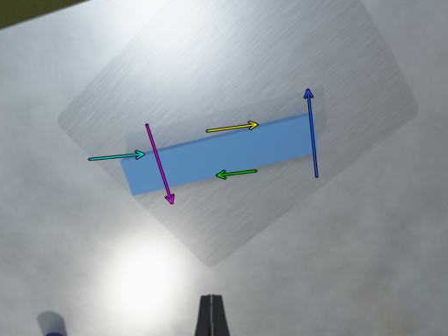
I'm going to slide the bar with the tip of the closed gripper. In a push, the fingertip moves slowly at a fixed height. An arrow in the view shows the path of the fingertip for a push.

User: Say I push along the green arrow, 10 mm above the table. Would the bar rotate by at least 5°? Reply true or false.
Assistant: false
